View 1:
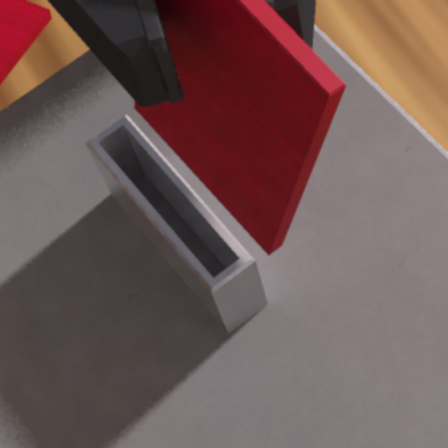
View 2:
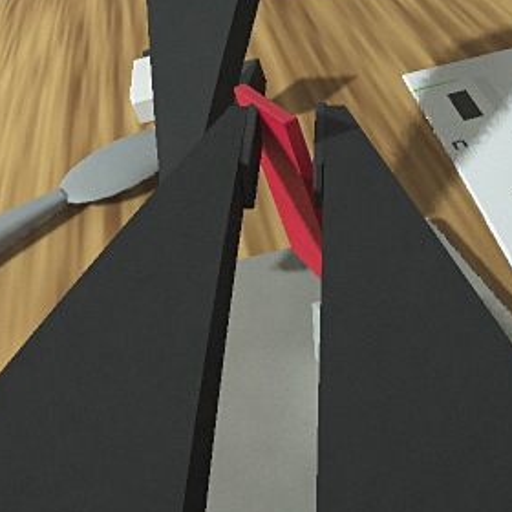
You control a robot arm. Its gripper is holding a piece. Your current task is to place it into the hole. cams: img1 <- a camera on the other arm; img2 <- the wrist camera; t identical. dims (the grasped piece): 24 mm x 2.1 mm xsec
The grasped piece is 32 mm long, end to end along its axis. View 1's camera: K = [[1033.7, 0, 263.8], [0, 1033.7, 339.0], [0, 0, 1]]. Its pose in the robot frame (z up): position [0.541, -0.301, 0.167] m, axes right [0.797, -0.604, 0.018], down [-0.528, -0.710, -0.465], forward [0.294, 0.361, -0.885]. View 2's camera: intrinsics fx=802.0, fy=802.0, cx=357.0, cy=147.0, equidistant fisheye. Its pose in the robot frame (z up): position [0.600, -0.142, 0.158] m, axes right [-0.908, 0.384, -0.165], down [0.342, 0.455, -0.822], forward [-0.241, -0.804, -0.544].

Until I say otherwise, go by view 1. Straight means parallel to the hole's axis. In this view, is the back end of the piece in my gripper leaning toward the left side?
No
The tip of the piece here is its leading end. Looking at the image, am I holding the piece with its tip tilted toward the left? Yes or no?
Yes
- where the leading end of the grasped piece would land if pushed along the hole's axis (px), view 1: [222, 222]
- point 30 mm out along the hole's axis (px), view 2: [359, 199]
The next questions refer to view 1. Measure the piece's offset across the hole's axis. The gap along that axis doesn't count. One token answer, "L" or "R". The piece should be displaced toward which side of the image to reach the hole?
L
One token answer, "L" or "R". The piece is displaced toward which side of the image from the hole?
R
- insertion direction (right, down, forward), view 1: [0.12, 0.37, 0.92]
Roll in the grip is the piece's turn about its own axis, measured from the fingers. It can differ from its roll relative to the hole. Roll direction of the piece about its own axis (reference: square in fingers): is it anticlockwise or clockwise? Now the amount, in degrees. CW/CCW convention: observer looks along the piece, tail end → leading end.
25 degrees anticlockwise
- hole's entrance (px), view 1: [166, 198]
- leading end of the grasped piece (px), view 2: [323, 274]
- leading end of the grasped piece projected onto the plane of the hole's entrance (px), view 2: [325, 325]
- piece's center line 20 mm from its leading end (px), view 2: [286, 170]
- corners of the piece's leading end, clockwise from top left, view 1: [133, 108], [147, 100], [281, 246], [268, 256]
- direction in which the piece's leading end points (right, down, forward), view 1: [-0.16, 0.35, 0.92]
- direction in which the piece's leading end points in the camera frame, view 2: [0.27, 0.88, 0.40]
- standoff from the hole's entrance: 11.3 mm
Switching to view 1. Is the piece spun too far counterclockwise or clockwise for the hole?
Counterclockwise
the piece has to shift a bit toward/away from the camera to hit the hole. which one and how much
away, 6.1 mm
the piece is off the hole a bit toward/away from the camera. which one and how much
toward, 6.1 mm
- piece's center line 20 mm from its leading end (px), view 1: [228, 75]
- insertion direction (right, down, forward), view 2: [0.01, 0.87, 0.49]
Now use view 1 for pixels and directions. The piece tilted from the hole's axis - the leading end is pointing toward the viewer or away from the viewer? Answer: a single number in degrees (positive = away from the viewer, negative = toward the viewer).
6
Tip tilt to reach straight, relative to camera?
6° toward the camera.
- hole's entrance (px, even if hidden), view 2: [360, 347]
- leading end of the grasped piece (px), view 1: [206, 176]
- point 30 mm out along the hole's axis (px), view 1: [105, 52]
